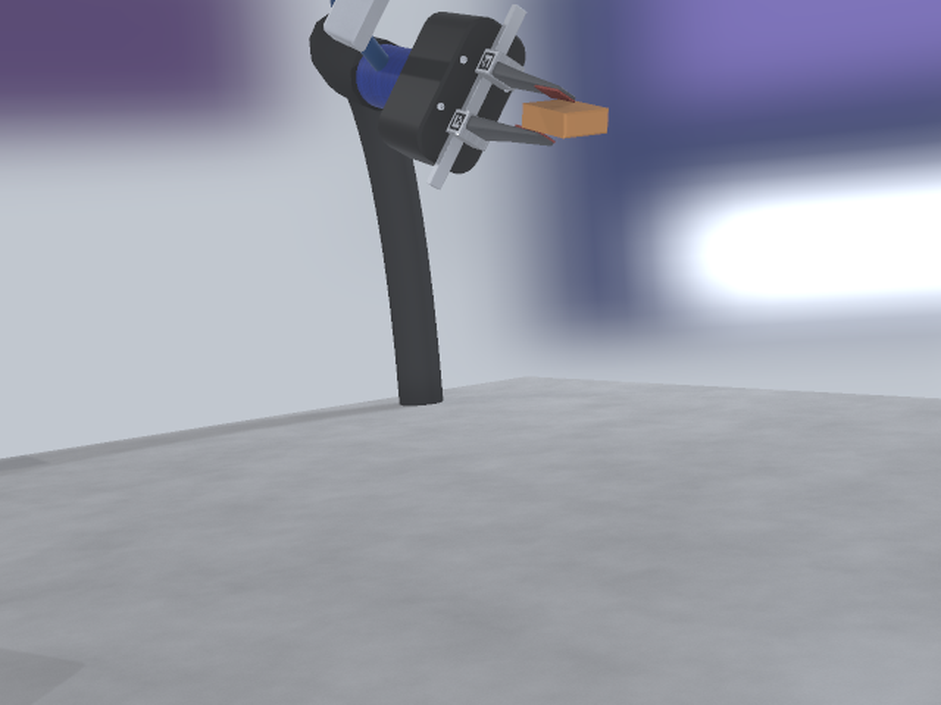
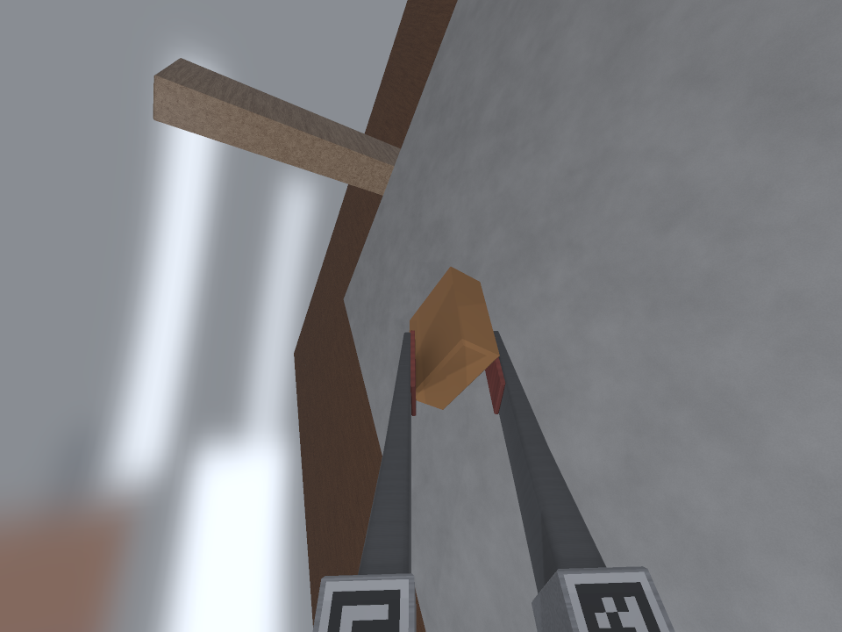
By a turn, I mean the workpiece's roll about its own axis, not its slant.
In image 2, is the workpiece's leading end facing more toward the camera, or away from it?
away
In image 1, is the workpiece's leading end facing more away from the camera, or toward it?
toward
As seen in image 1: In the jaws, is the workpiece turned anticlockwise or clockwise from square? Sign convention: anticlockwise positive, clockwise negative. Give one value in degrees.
31
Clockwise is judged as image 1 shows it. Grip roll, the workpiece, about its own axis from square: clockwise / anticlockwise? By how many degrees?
31° anticlockwise
